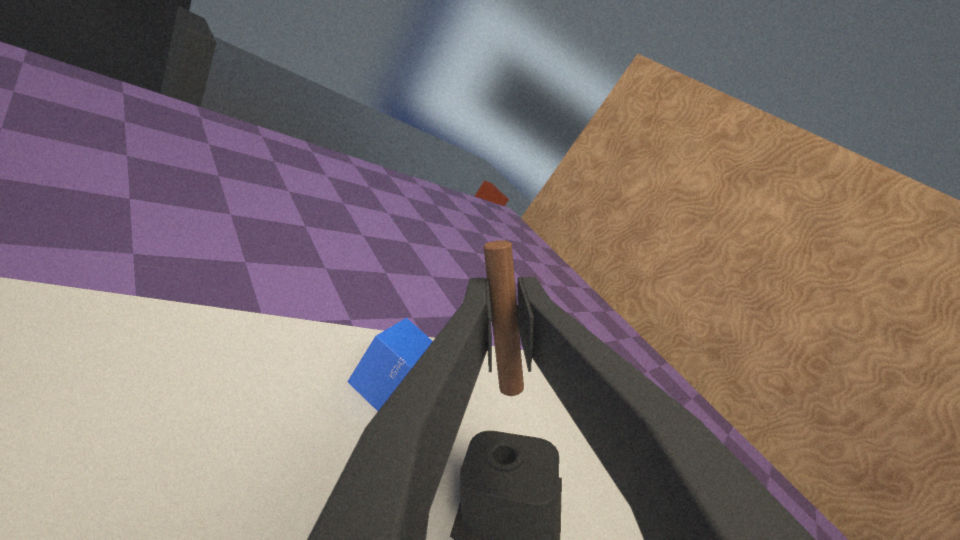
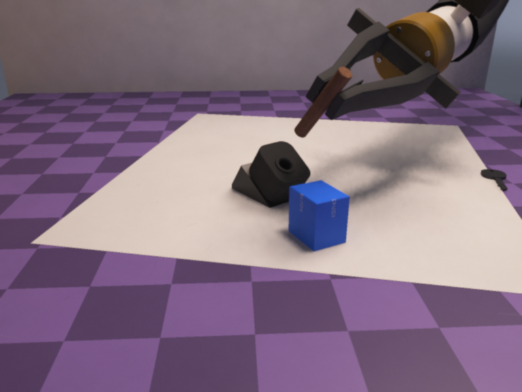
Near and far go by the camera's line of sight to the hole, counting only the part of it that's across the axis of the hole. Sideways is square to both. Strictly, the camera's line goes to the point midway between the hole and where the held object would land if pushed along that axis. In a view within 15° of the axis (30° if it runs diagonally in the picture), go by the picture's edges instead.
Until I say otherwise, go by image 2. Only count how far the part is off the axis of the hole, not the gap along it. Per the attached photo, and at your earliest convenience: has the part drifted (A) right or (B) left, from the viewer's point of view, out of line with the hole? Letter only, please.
B
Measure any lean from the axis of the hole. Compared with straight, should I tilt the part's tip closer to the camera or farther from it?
Closer to the camera.
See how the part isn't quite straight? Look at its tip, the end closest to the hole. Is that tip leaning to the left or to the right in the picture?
Left
